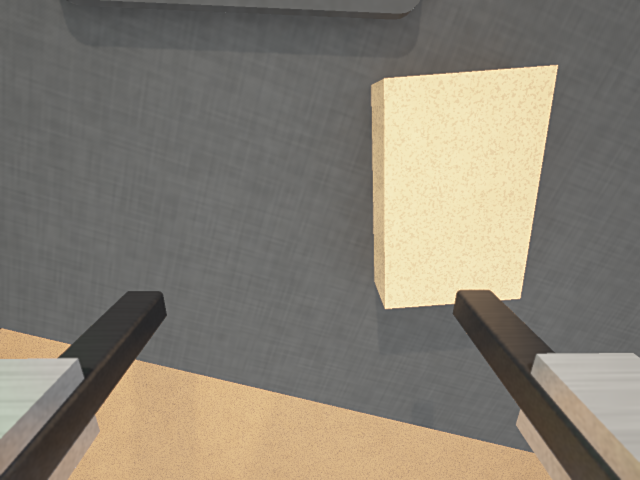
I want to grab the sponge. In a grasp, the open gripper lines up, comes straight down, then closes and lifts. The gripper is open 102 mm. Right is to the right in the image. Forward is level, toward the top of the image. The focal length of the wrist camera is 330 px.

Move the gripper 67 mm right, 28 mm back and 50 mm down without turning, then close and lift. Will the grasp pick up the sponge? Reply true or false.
false

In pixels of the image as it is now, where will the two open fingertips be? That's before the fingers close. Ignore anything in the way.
[342, 298] and [533, 297]
